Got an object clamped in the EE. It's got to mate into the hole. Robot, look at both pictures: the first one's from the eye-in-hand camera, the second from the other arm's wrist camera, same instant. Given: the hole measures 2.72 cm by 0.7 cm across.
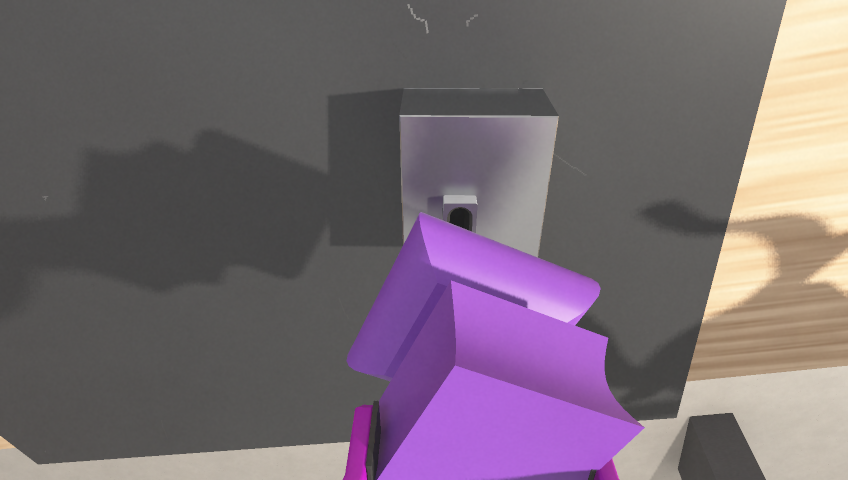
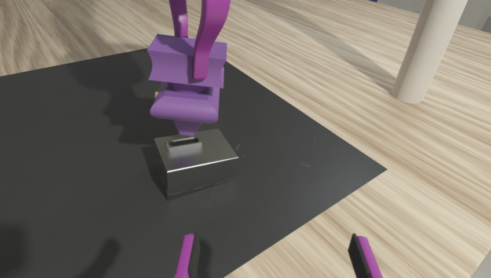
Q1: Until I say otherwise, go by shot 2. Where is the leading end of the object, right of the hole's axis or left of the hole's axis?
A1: right
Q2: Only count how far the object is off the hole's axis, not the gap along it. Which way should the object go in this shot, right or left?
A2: It should go left.
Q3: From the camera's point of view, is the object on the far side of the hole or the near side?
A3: The far side
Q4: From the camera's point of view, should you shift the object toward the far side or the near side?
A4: The near side
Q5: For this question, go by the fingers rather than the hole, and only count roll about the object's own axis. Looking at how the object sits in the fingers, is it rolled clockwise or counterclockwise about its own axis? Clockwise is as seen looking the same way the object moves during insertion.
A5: clockwise
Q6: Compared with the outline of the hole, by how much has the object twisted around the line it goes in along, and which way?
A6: Clockwise, 24°.
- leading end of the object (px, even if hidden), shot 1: (460, 249)
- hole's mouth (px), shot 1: (458, 242)
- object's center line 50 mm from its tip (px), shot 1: (468, 355)
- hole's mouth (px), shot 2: (184, 141)
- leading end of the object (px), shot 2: (186, 134)
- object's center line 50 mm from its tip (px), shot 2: (188, 87)
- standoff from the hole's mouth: 7.9 mm
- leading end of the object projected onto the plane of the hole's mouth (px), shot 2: (186, 141)
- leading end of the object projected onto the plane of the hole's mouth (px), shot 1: (459, 237)
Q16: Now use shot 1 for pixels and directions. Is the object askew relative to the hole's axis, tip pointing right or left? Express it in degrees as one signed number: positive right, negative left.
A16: 0
